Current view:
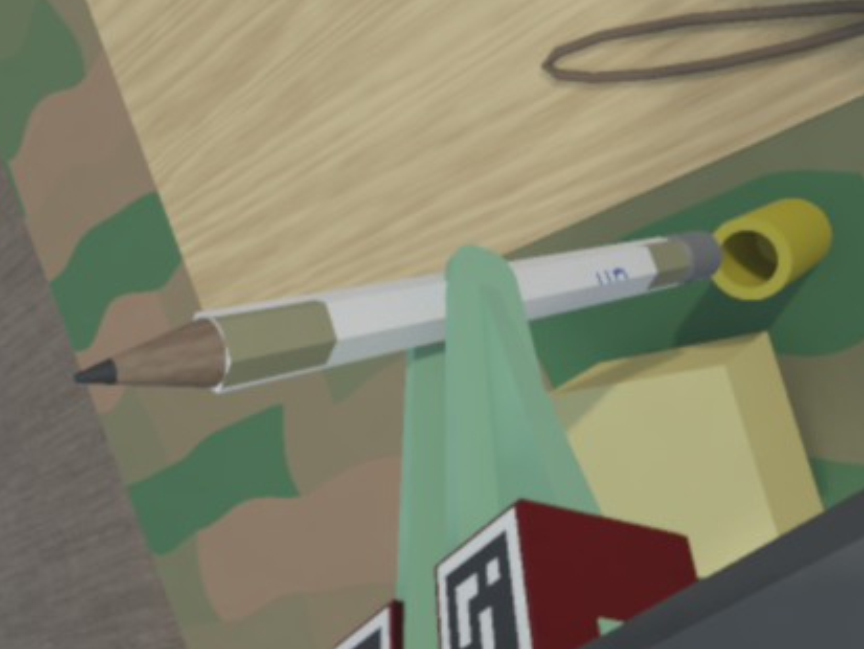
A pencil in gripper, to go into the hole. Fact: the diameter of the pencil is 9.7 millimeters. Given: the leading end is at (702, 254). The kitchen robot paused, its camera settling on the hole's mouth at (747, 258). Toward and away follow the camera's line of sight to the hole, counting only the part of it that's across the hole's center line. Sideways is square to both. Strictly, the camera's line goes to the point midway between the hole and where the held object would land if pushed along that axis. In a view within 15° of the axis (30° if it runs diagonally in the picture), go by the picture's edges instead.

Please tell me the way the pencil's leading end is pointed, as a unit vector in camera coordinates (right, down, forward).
[0.73, -0.09, 0.68]
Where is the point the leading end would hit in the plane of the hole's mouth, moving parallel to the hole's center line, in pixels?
(717, 247)
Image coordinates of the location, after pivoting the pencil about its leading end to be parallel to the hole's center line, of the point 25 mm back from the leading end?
(654, 277)
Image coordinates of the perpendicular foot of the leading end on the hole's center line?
(733, 266)
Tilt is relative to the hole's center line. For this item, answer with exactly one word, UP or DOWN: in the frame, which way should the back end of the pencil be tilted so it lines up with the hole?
DOWN
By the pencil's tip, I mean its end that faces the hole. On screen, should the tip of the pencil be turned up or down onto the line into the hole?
up
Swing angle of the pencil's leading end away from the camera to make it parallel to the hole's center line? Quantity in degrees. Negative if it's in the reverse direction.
+7
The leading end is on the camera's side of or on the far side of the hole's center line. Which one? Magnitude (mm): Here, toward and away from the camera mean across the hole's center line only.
4 mm to the far side
